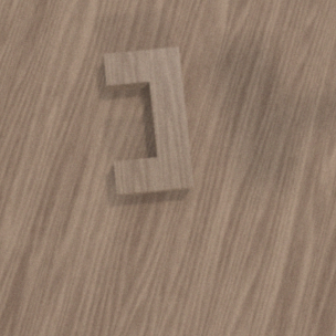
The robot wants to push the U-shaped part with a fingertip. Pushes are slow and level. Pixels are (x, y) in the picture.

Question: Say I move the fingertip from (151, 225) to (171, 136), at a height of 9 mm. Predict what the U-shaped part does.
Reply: It slides, and turns counterclockwise by about 20° (seen from above).
